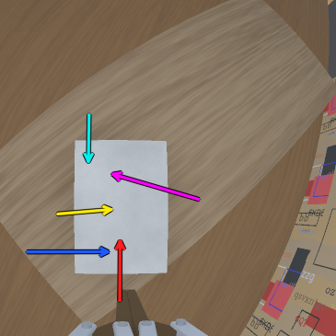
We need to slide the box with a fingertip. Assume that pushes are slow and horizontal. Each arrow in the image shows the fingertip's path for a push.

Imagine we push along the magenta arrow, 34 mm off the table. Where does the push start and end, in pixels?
From (198, 199) to (112, 174)

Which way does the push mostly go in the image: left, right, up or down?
left

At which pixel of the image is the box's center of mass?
(120, 207)

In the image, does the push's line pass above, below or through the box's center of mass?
Above it

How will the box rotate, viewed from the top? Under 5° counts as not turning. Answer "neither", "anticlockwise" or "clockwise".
anticlockwise
